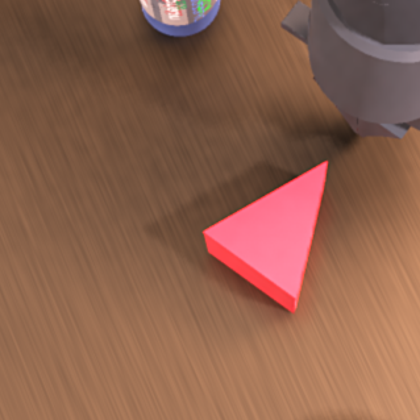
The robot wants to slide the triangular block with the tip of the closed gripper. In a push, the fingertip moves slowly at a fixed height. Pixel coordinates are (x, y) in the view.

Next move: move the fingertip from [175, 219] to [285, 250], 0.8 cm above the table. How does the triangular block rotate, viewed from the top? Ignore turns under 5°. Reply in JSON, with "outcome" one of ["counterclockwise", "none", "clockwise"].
{"outcome": "counterclockwise"}
